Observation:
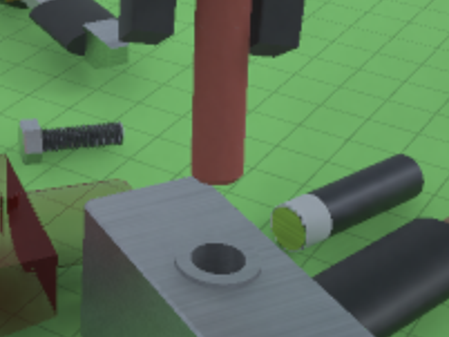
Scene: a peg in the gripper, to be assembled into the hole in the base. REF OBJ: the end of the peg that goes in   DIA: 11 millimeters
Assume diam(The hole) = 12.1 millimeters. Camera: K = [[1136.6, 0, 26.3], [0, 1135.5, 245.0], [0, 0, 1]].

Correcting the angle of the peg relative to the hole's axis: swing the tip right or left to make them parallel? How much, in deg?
Left, 4°
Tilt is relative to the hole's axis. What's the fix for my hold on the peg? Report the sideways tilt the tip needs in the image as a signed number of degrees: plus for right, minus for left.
-4°
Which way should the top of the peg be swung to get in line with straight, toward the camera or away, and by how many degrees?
Toward the camera, 13°
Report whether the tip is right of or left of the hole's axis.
Left
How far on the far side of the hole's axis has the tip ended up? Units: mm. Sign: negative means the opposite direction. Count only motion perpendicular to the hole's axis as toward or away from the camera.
1.2
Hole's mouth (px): (218, 258)
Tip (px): (216, 179)
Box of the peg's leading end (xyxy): [197, 173, 236, 185]
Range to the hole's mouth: 25.3 cm
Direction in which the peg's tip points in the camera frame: [0.03, 0.93, 0.36]
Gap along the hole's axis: 19.3 mm
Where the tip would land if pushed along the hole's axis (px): (208, 254)
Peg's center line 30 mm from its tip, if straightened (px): (231, 48)
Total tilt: 13°
